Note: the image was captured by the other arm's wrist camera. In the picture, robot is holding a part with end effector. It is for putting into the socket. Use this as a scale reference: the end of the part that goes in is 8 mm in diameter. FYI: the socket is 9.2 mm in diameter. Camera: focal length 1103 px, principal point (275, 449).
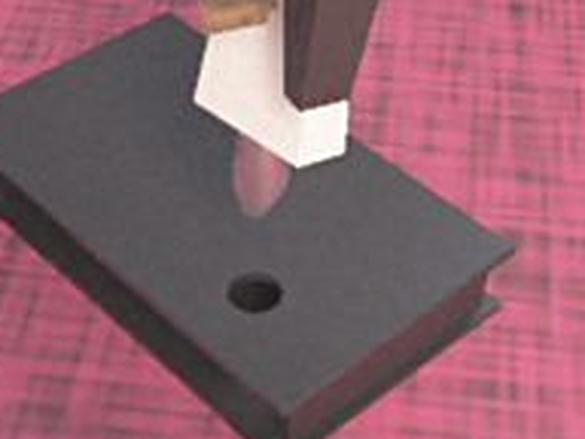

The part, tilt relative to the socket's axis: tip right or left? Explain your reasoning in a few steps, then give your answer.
Tip at (253, 211)
20 mm back along its center line: (274, 84)
If it were straight, that would be at (253, 98)
The difference has a component of 21.0 px right
At about 7.29 px/mm, that's 21.0 / 7.29 = 2.9 mm
Its top leans asin(2.9 / 20) = 8° that way, so its tip points left
=> left
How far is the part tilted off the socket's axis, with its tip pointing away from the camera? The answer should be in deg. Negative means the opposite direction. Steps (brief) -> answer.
Tip at (253, 211)
20 mm back along its center line: (274, 84)
If it were straight, that would be at (253, 98)
The difference has a component of 19.0 px farther from the camera
At about 4.49 px/mm, that's 19.0 / 4.49 = 4.2 mm
Its top leans asin(4.2 / 20) = 12° that way, so its tip points closer to the camera
=> -12
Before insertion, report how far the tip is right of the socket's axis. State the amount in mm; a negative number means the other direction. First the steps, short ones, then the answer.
Tip at (253, 211), socket at (254, 292)
Gap along the axis ≈ 17.4 mm
Pushed straight in, it lands at (254, 293)
Its miss has a component of 0.9 px left
Scale that way ≈ 6.13 px/mm
Offset = 0.9 / 6.13 = 0.1 mm
=> -0.1
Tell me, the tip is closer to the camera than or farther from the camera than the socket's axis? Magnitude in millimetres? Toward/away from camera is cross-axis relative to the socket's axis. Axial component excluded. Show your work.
Tip at (253, 211), socket at (254, 292)
Gap along the axis ≈ 17.4 mm
Pushed straight in, it lands at (254, 293)
Its miss has a component of 0.6 px closer to the camera
Scale that way ≈ 4.43 px/mm
Offset = 0.6 / 4.43 = 0.1 mm
=> closer, 0.1 mm
